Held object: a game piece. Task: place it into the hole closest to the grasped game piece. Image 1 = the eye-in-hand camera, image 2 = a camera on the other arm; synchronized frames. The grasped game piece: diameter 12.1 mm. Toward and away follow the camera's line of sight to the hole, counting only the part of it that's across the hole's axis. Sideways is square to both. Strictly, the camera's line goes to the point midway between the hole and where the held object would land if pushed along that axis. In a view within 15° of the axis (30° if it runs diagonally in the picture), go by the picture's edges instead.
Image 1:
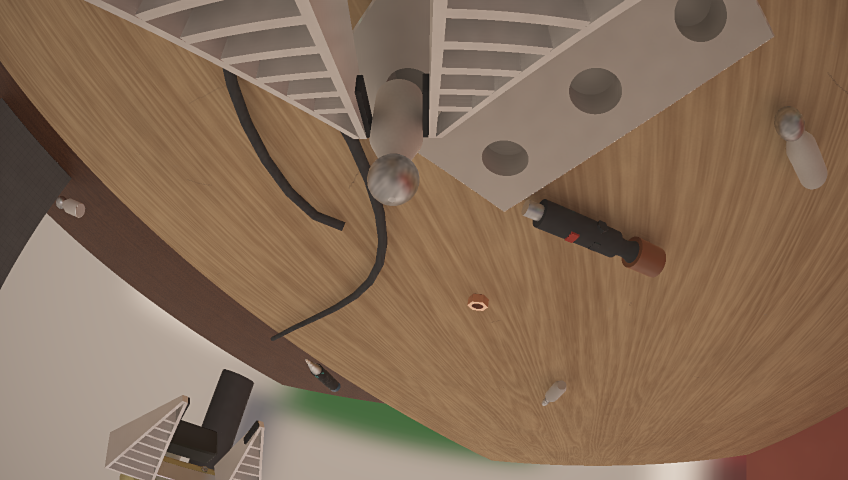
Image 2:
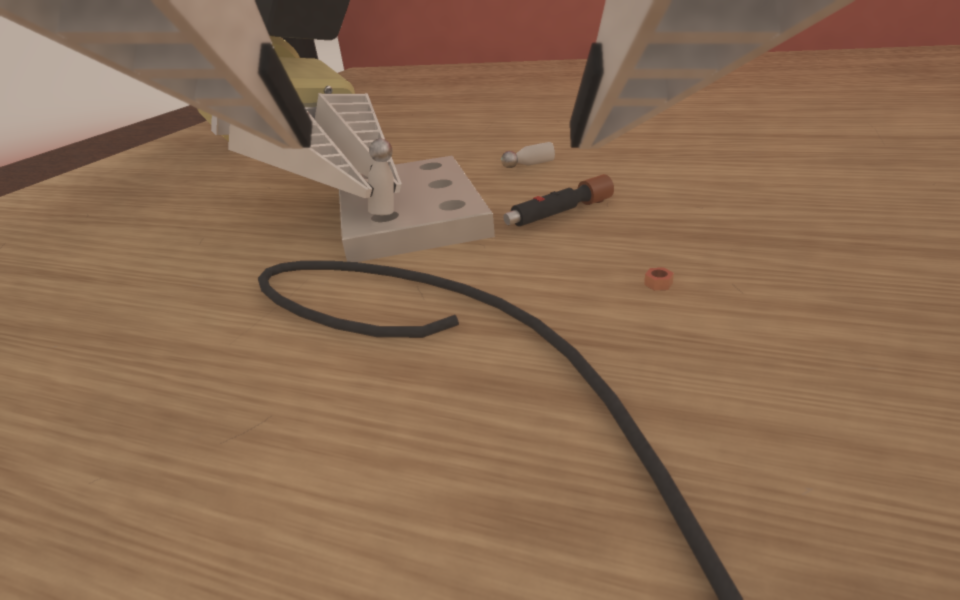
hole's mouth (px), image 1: (410, 90)
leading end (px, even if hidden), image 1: (399, 97)
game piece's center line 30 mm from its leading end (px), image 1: (393, 182)
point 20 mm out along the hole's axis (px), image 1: (391, 136)
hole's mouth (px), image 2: (385, 216)
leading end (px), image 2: (380, 212)
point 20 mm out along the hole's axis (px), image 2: (377, 177)
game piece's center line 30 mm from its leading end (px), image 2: (380, 149)
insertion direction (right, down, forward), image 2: [0.09, 0.85, 0.52]
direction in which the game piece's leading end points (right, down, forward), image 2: [-0.08, 0.91, 0.41]
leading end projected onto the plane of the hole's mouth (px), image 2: (381, 218)
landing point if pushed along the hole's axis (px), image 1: (402, 90)

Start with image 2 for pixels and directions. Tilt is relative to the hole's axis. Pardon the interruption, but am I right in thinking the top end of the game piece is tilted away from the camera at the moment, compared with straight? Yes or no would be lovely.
Yes

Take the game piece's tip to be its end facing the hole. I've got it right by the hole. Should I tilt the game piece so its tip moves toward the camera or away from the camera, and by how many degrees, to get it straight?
Tip away from the camera, 5°

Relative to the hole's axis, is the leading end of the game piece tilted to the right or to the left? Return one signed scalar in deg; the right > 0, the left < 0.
-11

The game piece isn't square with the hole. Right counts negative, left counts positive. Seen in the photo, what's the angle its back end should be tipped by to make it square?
11°

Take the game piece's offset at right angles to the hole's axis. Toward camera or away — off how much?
2 mm toward the camera.

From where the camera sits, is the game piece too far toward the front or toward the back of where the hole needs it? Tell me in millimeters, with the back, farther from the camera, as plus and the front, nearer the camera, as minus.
-2 mm
